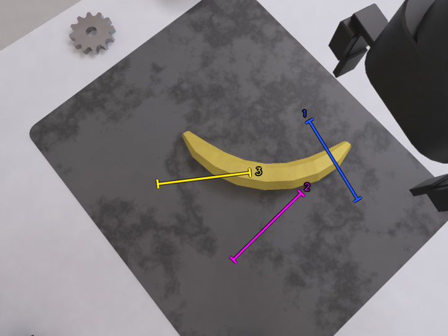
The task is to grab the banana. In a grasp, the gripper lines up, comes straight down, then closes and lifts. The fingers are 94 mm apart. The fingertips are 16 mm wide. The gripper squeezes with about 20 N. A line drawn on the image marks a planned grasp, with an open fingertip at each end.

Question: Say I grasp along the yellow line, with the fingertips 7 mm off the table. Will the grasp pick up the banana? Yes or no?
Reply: No
